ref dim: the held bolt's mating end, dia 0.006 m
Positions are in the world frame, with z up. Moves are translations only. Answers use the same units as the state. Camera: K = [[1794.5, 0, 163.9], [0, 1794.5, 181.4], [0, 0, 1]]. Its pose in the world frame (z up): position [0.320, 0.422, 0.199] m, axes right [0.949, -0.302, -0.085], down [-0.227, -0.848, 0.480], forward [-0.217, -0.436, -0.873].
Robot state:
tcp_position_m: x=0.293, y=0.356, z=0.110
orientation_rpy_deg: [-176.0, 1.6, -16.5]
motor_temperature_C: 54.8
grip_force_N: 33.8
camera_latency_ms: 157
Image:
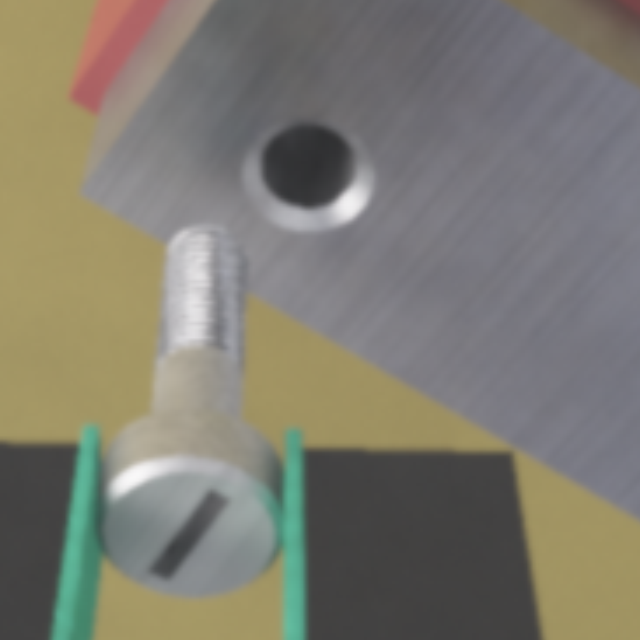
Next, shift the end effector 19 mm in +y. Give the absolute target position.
x=0.293, y=0.375, z=0.110
